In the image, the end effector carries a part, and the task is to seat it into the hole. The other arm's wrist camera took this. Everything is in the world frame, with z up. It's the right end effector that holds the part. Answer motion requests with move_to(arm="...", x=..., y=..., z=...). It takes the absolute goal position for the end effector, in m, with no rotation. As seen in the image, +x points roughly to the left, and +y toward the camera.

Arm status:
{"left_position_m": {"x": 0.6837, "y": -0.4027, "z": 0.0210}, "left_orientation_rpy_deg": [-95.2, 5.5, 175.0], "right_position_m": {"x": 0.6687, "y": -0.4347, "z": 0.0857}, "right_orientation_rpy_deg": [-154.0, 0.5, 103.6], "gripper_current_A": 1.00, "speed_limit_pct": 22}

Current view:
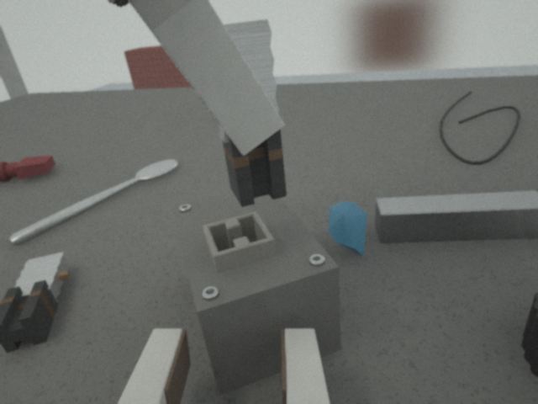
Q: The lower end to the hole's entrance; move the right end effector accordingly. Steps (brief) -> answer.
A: Now at {"x": 0.6687, "y": -0.4347, "z": 0.0857}
Move by {"x": 0.0096, "y": 0.0025, "z": -0.0133}
x: 0.6687 + 0.0096 = 0.6783
y: -0.4347 + 0.0025 = -0.4322
z: 0.0857 - 0.0133 = 0.0724
So: move_to(arm="right", x=0.6783, y=-0.4322, z=0.0724)
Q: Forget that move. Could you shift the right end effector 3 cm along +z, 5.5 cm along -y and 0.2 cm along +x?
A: move_to(arm="right", x=0.6707, y=-0.4897, z=0.1157)
